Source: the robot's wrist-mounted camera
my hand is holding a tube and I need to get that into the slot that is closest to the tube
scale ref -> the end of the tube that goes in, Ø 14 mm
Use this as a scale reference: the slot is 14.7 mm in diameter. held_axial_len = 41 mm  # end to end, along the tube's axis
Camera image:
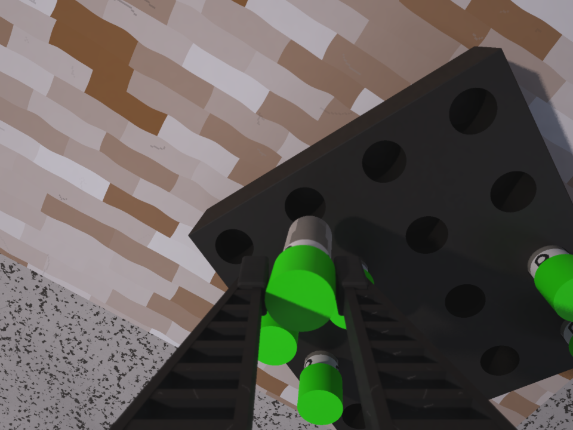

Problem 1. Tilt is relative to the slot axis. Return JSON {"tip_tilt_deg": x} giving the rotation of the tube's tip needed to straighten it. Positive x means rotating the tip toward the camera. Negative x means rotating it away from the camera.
{"tip_tilt_deg": 2}

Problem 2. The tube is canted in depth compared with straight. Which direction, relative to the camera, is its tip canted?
Away from the camera

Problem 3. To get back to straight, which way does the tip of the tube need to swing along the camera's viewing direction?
Toward the camera

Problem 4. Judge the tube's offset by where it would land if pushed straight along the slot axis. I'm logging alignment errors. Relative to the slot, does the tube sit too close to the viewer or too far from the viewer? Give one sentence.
It sits too far from the viewer.

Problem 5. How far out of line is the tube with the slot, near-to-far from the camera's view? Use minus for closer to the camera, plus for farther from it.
+3 mm

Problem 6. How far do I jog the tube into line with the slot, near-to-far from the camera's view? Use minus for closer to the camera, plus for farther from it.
-3 mm

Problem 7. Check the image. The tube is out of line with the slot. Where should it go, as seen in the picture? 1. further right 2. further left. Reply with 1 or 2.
2

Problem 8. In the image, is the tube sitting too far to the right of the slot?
Yes
